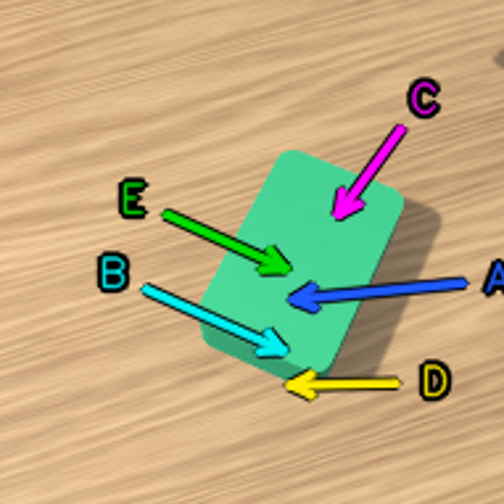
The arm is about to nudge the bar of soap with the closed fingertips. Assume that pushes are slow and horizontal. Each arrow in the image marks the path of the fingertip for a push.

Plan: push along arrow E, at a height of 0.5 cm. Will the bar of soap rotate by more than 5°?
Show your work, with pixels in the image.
The push goes from [166, 214] to [285, 268].
In the image, it goes mostly right.
The center of mass is at [301, 268]. Projected to the push's height, it's at [300, 275].
The push's line passes through the center of mass.
Pushing right, through the center of mass, slides it with almost no turn.
Answer: No.
